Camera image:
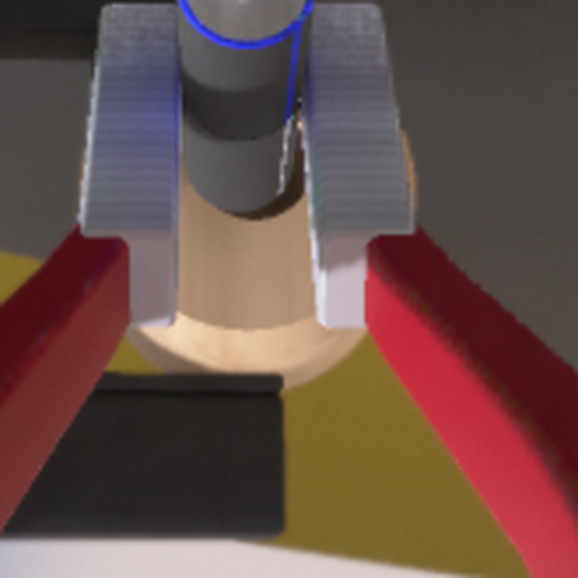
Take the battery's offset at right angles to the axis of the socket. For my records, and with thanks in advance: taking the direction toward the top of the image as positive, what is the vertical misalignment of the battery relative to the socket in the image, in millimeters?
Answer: -1 mm
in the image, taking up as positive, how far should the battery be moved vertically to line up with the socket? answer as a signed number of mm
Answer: +1 mm
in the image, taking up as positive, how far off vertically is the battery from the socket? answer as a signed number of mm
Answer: -1 mm
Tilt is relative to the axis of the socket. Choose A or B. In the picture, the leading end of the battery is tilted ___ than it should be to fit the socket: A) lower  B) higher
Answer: A
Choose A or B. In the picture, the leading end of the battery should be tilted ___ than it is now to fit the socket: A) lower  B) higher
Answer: B
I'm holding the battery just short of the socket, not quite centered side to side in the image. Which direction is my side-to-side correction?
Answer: Rightward.
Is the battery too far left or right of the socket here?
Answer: left
